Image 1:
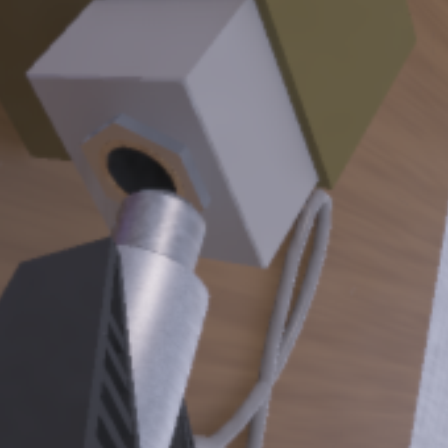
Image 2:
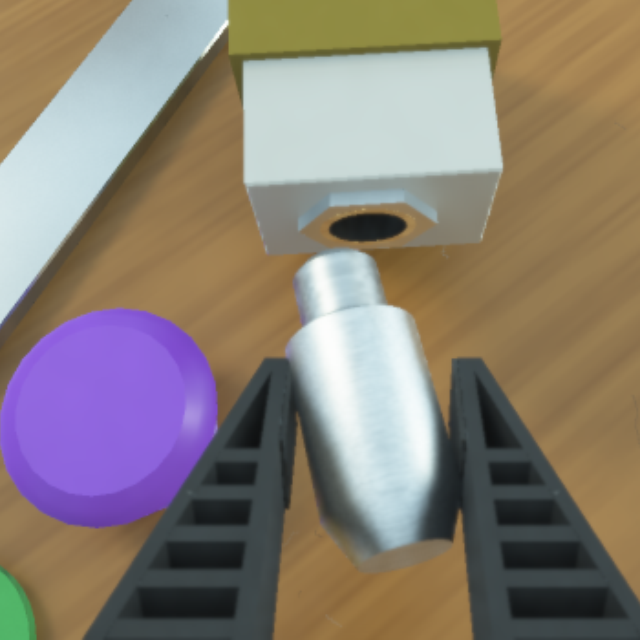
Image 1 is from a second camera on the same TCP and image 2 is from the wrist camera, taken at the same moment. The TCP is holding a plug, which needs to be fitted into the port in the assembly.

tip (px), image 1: (165, 207)
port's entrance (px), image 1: (140, 177)
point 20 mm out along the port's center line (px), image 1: (81, 256)
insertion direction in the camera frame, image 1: [0.52, -0.65, 0.56]
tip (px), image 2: (332, 263)
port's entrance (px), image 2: (367, 227)
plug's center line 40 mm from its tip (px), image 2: (391, 501)
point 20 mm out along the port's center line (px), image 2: (374, 332)
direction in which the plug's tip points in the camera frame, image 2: [-0.23, -0.81, 0.54]
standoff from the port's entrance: 12 mm
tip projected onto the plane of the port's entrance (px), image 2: (328, 196)
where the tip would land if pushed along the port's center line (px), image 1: (201, 156)
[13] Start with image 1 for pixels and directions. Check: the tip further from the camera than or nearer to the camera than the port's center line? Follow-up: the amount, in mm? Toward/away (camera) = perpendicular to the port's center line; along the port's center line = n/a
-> nearer, 16 mm
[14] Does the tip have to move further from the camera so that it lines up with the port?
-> yes
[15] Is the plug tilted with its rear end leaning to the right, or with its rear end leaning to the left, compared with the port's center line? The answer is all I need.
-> right
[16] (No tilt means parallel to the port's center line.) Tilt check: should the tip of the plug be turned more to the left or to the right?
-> right
